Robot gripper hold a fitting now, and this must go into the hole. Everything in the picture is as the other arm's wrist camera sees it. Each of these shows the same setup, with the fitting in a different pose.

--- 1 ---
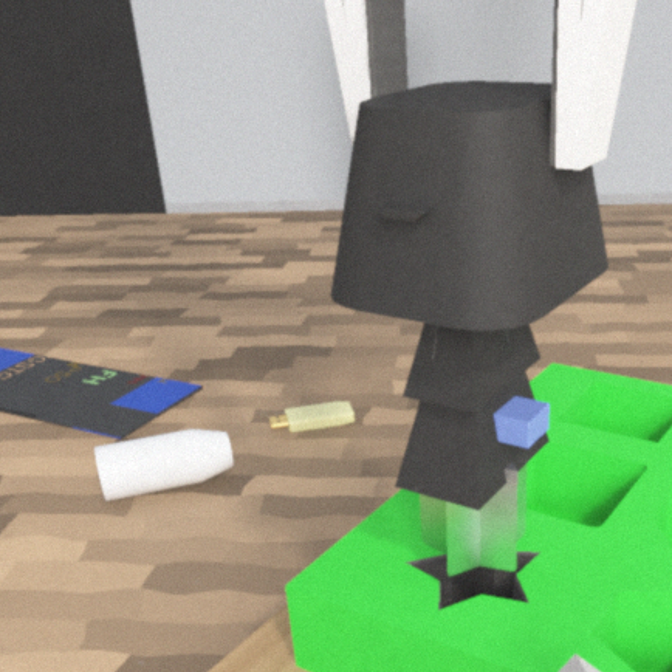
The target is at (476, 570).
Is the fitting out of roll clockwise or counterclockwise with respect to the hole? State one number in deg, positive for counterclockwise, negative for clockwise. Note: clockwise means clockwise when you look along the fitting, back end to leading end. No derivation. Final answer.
0.0
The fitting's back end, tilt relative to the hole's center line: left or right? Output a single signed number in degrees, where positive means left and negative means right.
0.0
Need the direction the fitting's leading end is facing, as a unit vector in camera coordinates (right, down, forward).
[0.04, 0.87, 0.49]

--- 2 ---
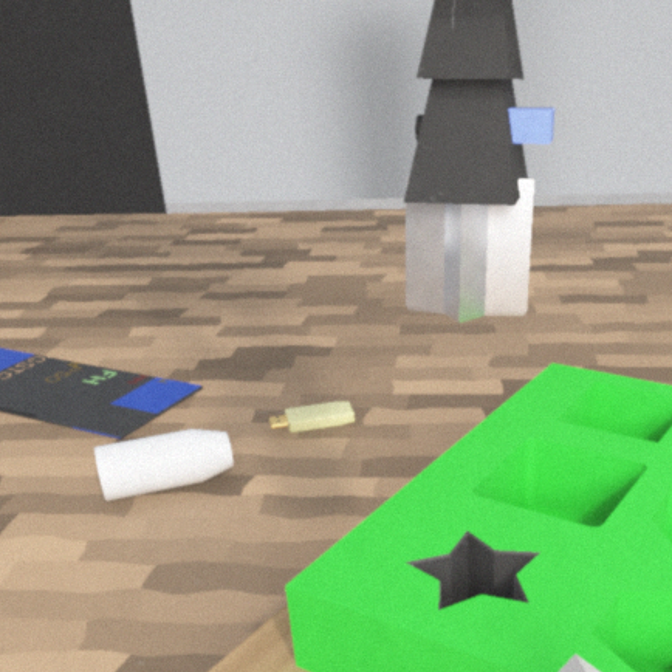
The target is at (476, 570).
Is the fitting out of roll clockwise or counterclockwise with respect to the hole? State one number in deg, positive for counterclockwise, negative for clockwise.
21.3
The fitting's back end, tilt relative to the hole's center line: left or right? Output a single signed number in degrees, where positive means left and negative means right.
-2.1
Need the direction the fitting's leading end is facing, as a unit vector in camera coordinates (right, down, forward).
[-0.01, 0.92, 0.39]

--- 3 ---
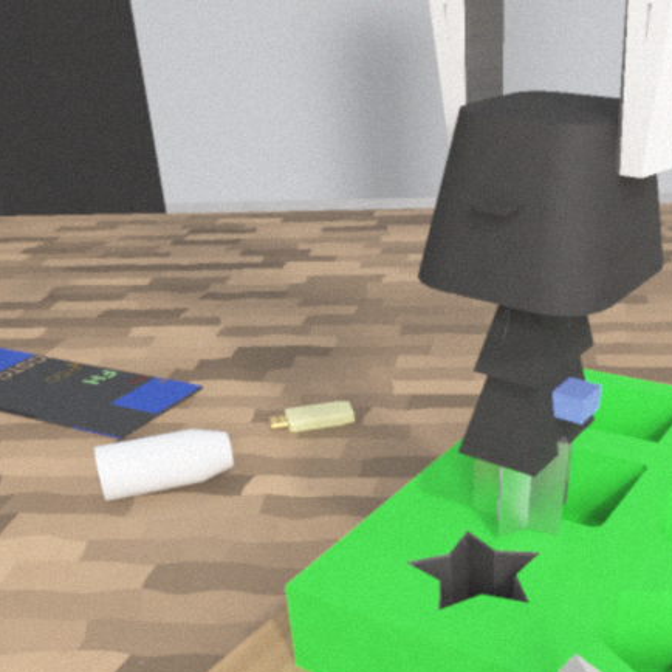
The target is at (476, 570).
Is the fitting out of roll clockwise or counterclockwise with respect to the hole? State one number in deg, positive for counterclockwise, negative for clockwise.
-1.0
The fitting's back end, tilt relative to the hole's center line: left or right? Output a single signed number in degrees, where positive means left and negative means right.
-3.2
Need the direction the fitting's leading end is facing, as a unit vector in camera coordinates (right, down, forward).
[-0.02, 0.87, 0.50]

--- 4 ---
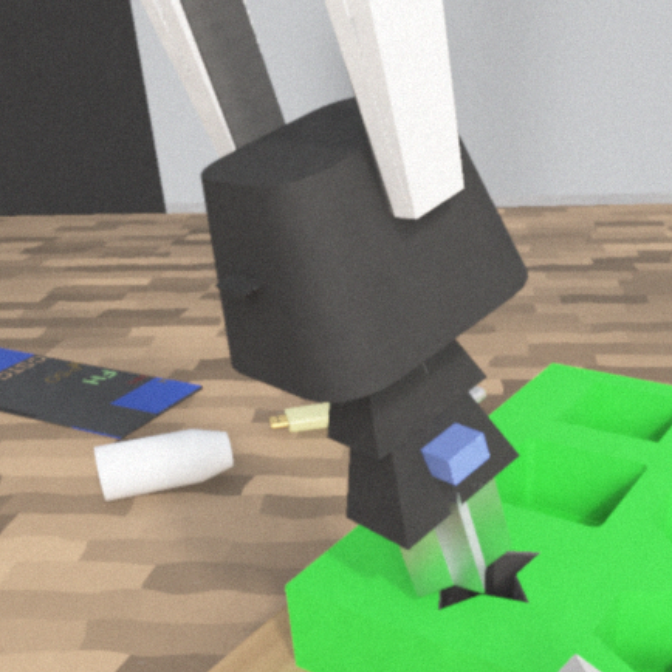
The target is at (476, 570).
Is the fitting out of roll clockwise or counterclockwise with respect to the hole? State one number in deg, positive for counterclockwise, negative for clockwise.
-15.8
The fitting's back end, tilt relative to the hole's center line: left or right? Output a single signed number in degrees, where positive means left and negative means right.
12.6
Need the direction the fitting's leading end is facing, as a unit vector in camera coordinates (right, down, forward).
[0.26, 0.78, 0.57]

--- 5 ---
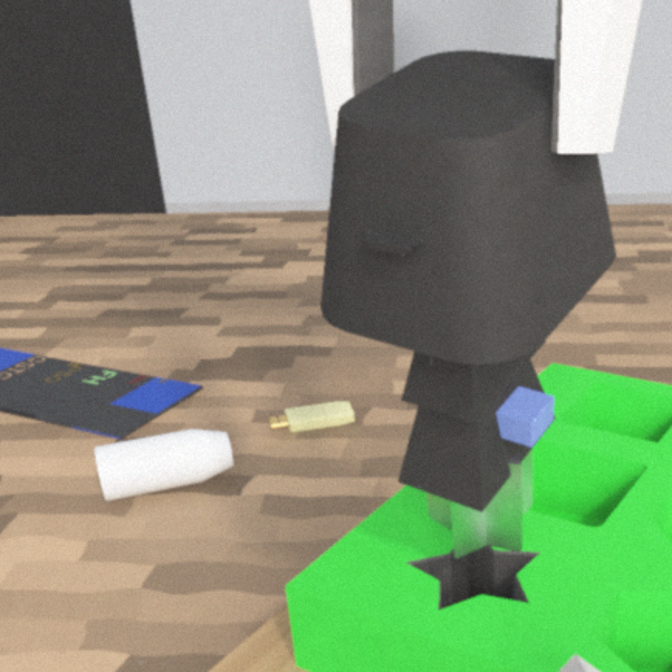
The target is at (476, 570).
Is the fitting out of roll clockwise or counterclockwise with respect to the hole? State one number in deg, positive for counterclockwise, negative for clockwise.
-0.8
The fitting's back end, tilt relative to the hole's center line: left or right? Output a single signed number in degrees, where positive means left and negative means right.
1.7
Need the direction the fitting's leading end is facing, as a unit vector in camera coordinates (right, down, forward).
[0.08, 0.76, 0.65]

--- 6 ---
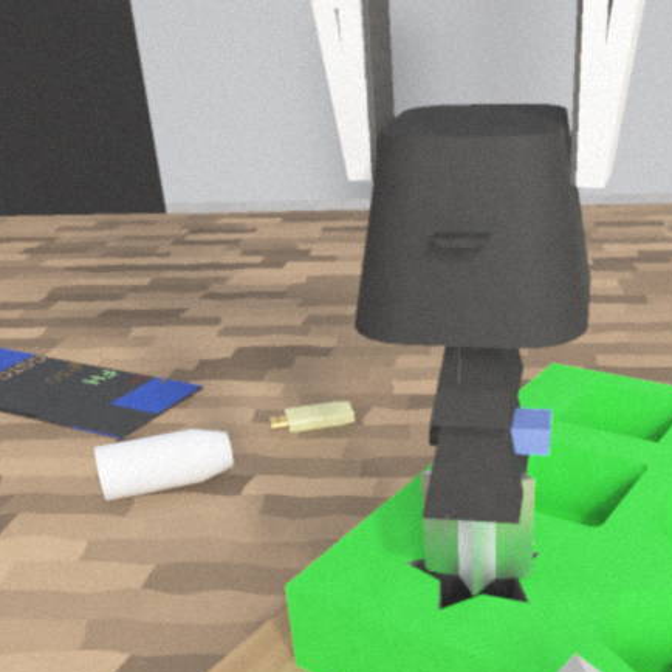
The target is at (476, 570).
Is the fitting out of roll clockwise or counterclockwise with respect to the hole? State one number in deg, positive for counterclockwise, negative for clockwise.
21.6
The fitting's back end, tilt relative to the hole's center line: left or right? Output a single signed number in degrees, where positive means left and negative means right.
0.0
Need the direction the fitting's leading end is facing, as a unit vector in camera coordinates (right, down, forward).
[0.04, 0.87, 0.49]
